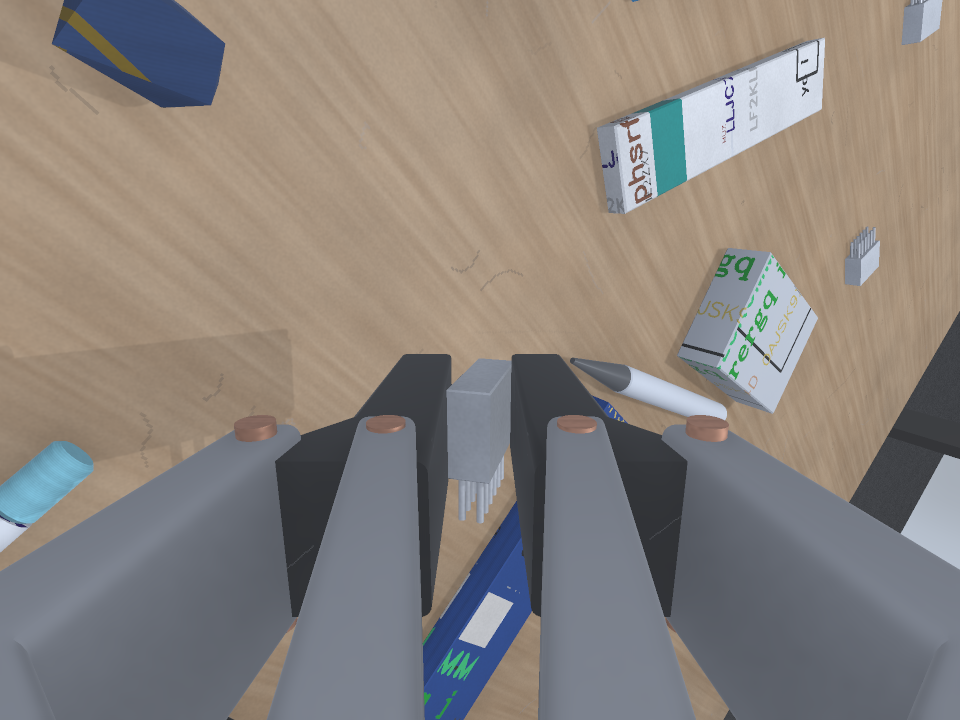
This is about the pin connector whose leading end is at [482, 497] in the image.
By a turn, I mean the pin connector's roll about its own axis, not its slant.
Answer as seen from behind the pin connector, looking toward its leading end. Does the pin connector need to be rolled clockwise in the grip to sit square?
no

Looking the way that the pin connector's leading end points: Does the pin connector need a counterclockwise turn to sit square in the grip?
yes

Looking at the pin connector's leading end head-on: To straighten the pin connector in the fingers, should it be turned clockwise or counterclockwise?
clockwise

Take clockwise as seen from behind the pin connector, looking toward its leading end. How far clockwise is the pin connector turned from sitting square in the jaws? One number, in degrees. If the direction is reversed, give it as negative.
14

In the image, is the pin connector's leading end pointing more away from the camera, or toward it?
away
